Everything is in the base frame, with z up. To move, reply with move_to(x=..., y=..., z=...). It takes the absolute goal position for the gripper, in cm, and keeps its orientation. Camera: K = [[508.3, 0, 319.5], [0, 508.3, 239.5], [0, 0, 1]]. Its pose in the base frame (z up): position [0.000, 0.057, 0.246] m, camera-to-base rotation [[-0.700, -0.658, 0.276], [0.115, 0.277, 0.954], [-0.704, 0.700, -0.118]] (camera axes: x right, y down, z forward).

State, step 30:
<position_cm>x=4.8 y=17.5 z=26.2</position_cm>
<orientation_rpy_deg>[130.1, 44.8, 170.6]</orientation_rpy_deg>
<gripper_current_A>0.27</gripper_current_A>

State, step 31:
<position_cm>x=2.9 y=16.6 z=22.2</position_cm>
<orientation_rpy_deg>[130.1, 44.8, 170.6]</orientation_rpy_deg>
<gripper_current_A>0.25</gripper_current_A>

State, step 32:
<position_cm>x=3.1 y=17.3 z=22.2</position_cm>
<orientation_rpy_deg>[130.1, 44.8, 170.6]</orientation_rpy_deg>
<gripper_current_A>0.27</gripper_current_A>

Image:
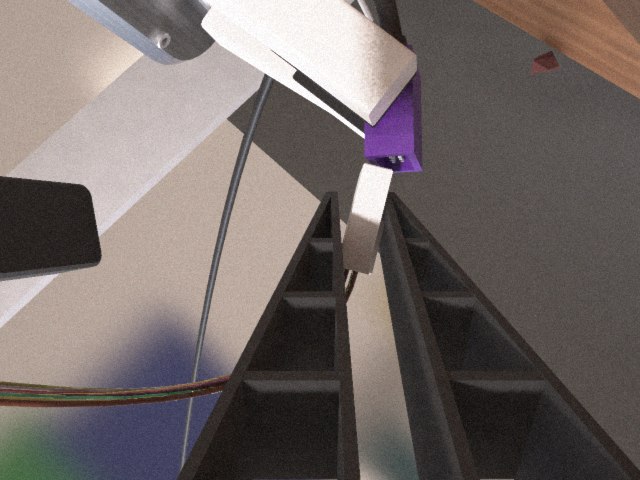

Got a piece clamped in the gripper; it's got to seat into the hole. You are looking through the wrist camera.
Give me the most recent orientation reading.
[130.1, 44.8, 170.6]

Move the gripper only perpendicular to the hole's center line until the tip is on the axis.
move_to(x=2.8, y=17.3, z=21.9)

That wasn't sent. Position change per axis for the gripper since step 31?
x=0.2 y=0.7 z=0.0
